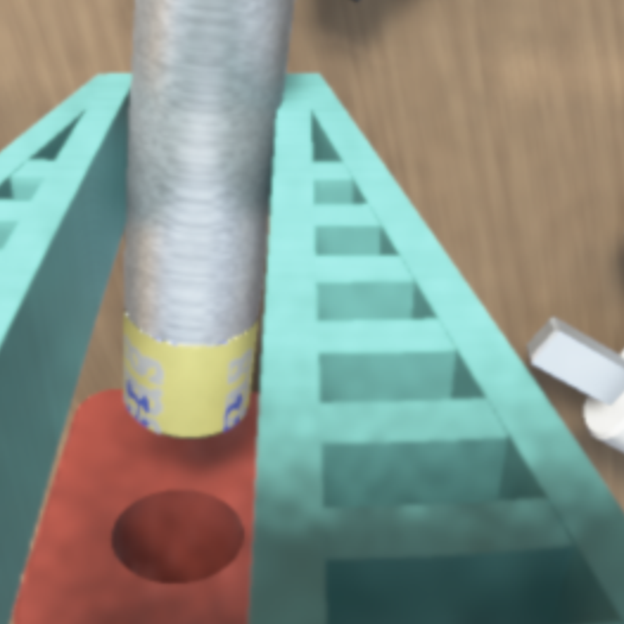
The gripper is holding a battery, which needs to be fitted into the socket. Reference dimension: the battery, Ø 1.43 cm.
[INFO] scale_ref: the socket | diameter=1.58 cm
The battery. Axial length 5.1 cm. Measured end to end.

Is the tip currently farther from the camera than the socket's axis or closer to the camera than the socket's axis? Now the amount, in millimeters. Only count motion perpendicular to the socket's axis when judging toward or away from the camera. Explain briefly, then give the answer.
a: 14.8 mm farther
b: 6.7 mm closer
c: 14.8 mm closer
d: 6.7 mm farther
Tip at [186, 397], socket at [177, 534]
Gap along the axis ≈ 15.8 mm
Pushed straight in, it lands at [194, 494]
Its miss has a component of 38.6 px farther from the camera
Scale that way ≈ 5.76 px/mm
Offset = 38.6 / 5.76 = 6.7 mm
So: d
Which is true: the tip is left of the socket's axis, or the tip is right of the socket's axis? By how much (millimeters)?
Right, 2.6 mm
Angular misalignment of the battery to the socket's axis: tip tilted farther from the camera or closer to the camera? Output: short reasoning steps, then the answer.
If it were straight, the battery would be seen about 51° from end-on
It's seen about 48° from end-on
Its back end leans 51 - 48 = 3° closer to the camera, so its tip points farther from the camera
So: Farther
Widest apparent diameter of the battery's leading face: 125 px
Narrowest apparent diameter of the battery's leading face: 82 px
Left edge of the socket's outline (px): [110, 539]
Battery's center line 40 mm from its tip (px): [208, 69]
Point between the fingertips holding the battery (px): [209, 122]
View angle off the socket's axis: 43 degrees
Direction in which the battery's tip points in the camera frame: [-0.11, 0.92, 0.38]
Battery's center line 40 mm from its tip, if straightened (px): [163, 60]
